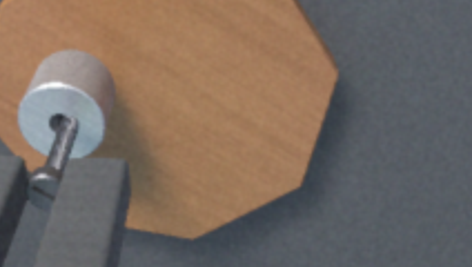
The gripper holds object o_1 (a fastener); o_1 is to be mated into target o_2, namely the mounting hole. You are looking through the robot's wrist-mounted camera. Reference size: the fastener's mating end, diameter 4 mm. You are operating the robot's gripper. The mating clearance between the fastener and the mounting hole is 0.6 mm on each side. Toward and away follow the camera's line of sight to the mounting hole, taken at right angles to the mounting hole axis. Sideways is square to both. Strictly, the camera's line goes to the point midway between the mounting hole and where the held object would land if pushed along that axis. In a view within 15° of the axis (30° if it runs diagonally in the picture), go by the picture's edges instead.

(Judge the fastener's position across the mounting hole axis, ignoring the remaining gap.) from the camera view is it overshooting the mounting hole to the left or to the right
to the right
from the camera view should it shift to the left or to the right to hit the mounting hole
to the left
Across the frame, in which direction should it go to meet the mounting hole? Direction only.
left
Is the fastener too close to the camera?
Yes.
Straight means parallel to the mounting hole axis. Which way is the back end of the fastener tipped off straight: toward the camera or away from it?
The back end is tipped toward the camera.
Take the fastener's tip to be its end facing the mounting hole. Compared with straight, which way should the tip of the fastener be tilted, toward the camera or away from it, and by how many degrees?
Toward the camera, 3°
